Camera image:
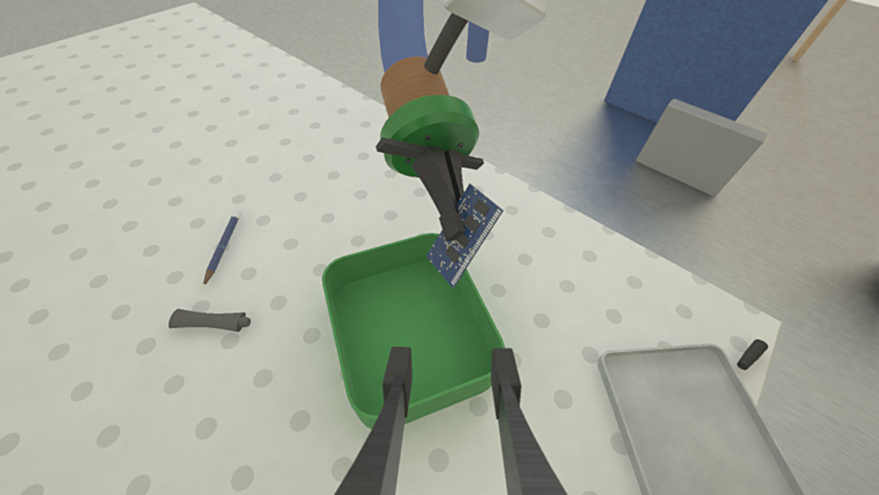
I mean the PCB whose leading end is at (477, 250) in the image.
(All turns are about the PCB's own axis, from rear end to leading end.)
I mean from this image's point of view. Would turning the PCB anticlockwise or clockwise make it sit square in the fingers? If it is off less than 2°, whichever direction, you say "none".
anticlockwise
